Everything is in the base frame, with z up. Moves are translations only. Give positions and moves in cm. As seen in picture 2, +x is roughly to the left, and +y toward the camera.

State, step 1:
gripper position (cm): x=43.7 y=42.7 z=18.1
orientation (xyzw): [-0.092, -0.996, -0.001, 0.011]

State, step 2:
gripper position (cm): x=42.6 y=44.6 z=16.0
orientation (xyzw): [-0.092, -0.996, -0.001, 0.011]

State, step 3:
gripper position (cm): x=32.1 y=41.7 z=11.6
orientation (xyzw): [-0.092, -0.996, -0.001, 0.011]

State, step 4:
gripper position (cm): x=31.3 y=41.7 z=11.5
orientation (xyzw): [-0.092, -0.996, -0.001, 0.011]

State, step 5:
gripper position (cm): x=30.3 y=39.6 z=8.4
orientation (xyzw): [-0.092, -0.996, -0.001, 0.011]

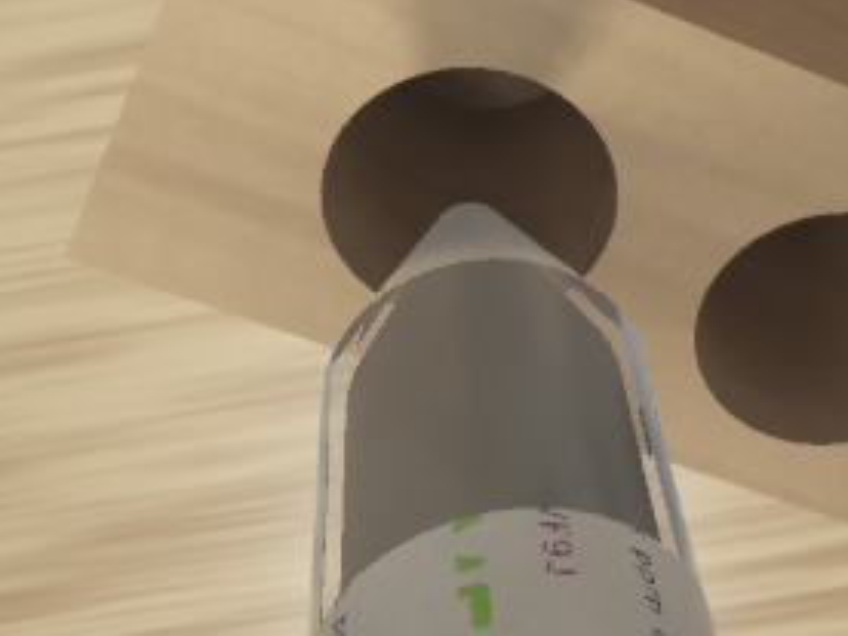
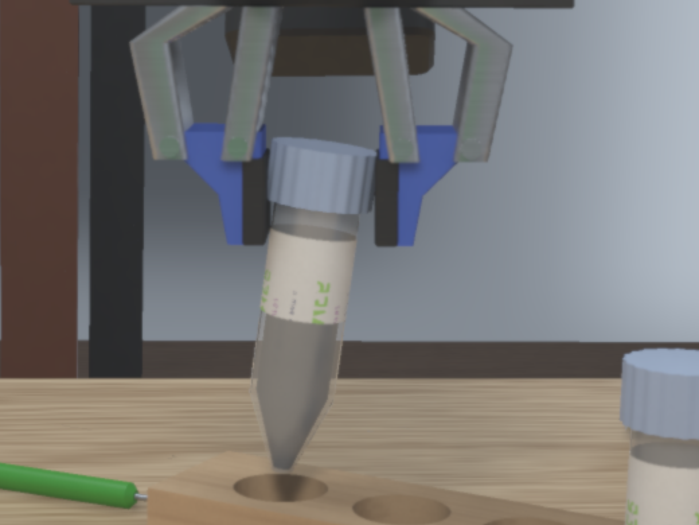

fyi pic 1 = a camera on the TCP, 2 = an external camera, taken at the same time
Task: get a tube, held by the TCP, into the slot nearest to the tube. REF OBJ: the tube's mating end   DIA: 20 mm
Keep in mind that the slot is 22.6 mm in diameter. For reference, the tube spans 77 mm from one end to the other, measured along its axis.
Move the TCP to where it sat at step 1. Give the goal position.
x=43.7 y=42.7 z=18.1
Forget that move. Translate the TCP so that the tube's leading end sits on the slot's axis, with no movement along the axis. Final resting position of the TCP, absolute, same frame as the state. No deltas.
x=30.3 y=39.6 z=8.4
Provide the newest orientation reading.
[-0.092, -0.996, -0.001, 0.011]
